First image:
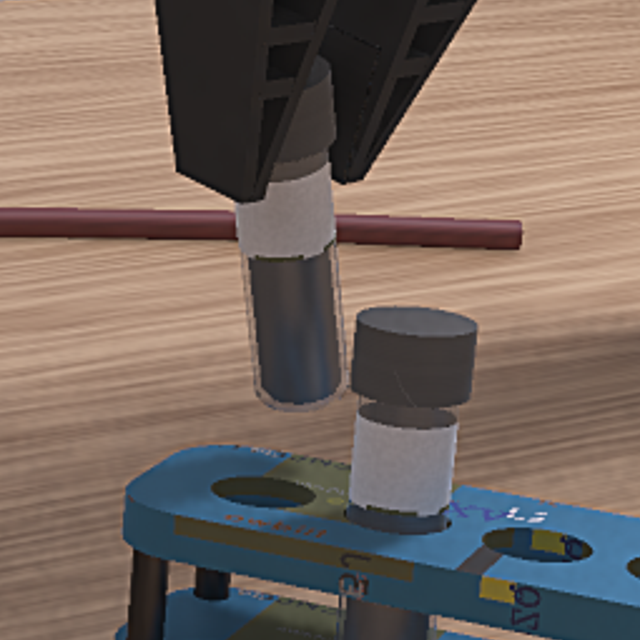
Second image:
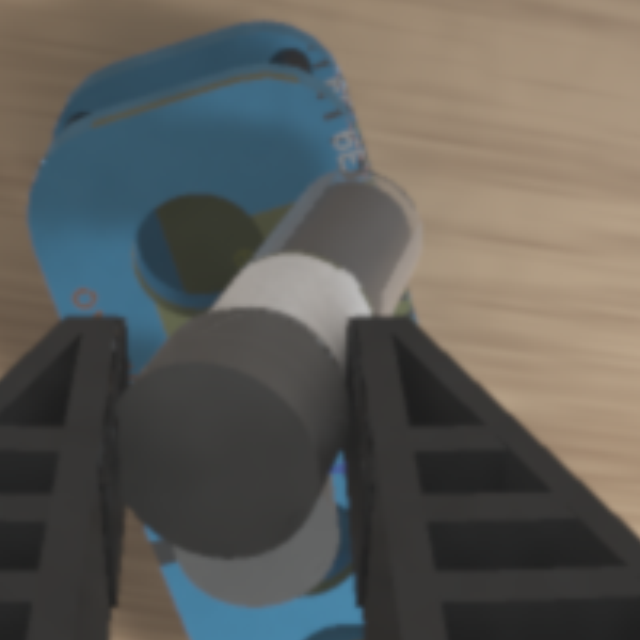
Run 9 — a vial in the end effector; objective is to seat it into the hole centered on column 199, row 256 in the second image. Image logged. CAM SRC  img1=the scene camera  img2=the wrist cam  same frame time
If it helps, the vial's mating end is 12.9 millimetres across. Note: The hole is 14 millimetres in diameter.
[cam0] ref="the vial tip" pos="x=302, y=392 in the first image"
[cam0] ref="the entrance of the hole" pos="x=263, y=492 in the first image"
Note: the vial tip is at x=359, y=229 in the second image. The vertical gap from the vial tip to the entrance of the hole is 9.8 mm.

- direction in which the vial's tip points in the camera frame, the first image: [0.18, 0.88, 0.45]
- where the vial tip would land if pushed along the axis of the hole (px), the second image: x=352, y=196
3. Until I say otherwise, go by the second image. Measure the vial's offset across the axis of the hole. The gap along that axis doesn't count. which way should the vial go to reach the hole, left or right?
left
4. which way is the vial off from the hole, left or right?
right
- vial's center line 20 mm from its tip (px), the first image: x=289, y=263
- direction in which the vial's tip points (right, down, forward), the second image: [0.28, -0.33, 0.90]
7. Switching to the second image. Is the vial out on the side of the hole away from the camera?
No
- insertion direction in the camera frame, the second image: [0.00, -0.34, 0.94]
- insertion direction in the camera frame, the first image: [-0.03, 0.96, 0.27]
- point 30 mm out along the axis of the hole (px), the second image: x=191, y=382
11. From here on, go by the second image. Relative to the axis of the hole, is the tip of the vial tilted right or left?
right
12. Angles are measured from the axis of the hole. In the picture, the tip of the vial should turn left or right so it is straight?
left
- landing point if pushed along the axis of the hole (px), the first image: x=296, y=459
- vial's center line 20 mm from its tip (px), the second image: x=309, y=308
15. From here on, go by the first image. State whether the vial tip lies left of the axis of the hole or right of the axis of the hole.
right
